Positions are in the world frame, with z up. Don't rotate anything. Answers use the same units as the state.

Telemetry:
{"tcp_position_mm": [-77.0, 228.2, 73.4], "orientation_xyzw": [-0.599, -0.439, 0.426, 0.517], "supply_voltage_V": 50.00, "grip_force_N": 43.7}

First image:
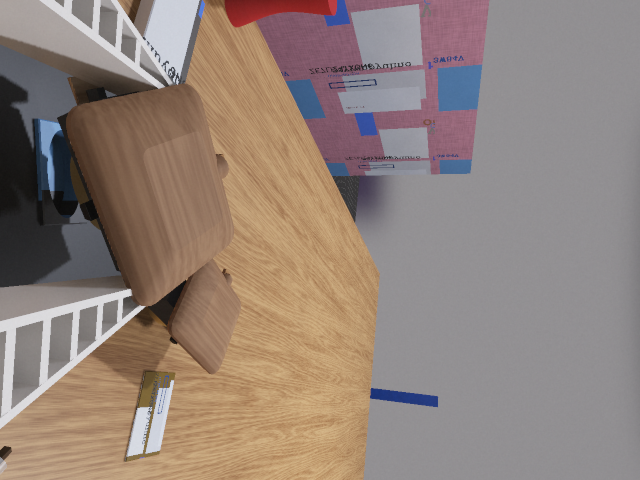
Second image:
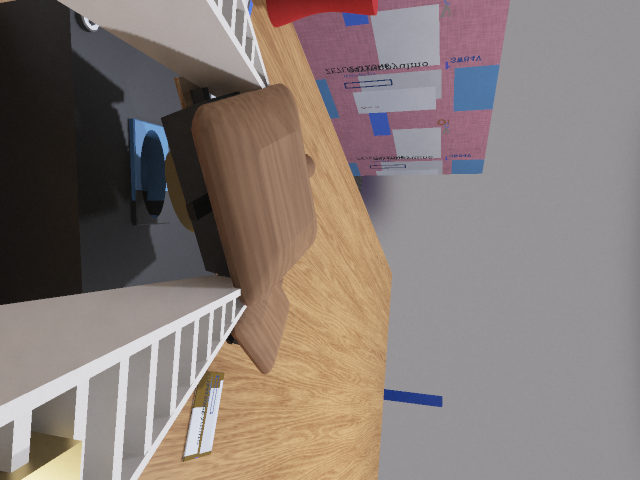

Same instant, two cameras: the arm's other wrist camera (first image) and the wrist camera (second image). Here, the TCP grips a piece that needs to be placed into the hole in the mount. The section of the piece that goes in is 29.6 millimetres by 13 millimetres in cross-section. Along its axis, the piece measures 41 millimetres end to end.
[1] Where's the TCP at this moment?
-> [-77.0, 228.2, 73.4]
